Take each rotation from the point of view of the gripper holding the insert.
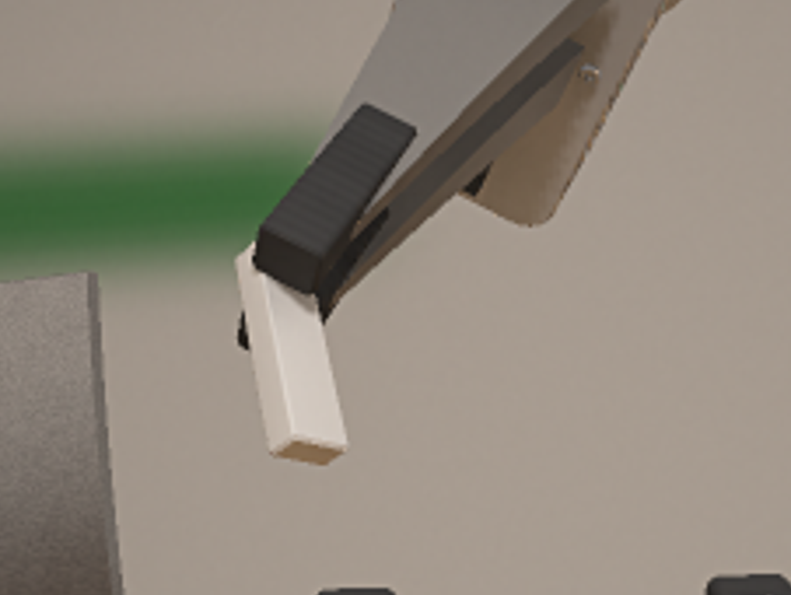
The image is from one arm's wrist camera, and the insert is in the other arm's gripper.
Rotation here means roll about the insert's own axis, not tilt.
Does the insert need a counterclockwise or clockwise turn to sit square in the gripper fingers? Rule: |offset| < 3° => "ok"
Clockwise
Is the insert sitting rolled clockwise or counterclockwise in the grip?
Counterclockwise
